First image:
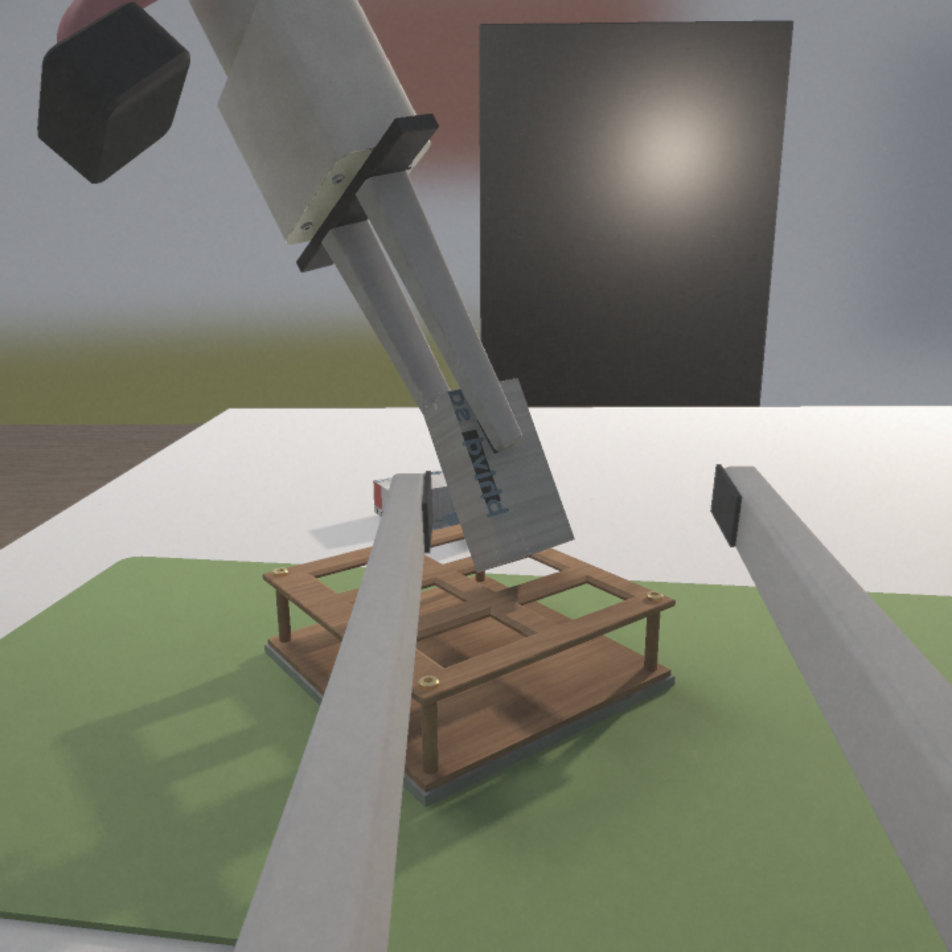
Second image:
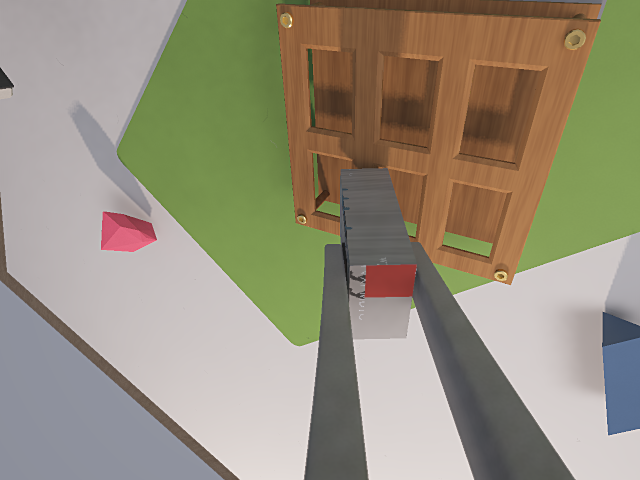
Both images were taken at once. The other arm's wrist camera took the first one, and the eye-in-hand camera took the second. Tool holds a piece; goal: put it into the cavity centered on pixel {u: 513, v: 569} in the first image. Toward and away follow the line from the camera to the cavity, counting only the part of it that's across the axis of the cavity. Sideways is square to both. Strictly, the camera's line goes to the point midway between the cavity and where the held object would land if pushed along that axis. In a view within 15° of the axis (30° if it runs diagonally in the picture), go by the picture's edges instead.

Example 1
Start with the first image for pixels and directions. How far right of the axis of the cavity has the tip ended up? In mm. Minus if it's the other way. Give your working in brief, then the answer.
Tip at (526, 556), cavity at (513, 569)
Gap along the axis ≈ 11.0 mm
Pushed straight in, it lands at (525, 582)
Its miss has a component of 12.7 px right
Scale that way ≈ 2.48 px/mm
Offset = 12.7 / 2.48 = 5.1 mm
Answer: 5.1
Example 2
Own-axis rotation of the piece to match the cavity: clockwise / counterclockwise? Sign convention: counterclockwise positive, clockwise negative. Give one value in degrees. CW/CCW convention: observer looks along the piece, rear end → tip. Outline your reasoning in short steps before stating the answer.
Across its tip, its midline runs from (491, 568) to (558, 544)
Matched to the cavity, that would run from (491, 568) to (558, 544)
So it's rolled about 0°
Answer: 0
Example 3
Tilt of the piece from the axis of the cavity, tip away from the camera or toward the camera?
toward
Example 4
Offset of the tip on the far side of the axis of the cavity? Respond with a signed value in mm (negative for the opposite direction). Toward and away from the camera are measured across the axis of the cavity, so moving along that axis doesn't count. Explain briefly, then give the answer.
The first image: tip at (526, 556), cavity at (513, 569)
The second image: tip at (362, 202), cavity at (396, 204)
Let g be the gap along the axis, d the offset away from the first image's camera, and s the offset to the right in the first image
s ≈ 5.1 mm
In the first image it looks 5.2 mm out along the axis: 0.92 g + 0.38 d = 5.2
In the second image it looks -13.8 mm across the axis (right is positive): 0.96 d - 0.27 s = -13.8
Solving: g = 11.0 mm, d = -12.9 mm
Answer: -12.9
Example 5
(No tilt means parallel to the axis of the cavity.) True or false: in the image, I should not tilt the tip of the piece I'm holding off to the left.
False
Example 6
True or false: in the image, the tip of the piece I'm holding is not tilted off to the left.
True
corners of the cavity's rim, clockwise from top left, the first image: (462, 571), (528, 551), (563, 567), (495, 589)
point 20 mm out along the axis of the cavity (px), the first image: (513, 523)
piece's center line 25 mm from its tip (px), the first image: (505, 496)
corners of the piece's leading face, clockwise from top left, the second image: (340, 169), (387, 168), (382, 232), (339, 232)
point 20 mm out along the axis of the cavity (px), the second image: (380, 226)
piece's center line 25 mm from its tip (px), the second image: (367, 232)
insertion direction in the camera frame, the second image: [0.47, -0.56, 0.68]
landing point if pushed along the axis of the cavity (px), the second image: (371, 191)
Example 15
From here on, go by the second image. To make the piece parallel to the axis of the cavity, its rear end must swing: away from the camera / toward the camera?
away
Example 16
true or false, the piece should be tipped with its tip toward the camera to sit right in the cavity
true
